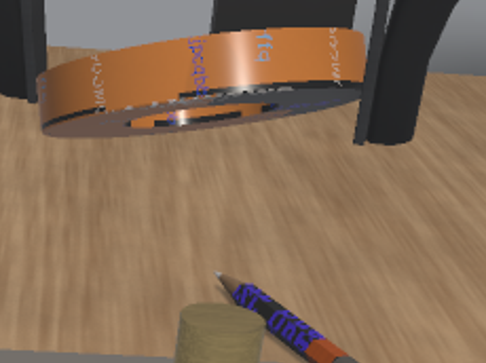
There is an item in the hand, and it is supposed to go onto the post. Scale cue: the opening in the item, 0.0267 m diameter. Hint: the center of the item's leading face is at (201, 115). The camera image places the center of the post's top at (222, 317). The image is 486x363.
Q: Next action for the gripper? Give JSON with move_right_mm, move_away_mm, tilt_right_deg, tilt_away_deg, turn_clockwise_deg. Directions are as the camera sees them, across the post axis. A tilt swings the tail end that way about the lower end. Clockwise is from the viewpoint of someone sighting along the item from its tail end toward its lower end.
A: {"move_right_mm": 8.5, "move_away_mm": -3.7, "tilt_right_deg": 13, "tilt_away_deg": -18, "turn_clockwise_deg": 0}
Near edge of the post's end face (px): (221, 333)
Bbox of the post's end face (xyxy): [180, 302, 265, 334]
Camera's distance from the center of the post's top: 25.4 cm
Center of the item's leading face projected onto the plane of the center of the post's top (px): (176, 304)
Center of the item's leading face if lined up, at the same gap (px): (251, 125)
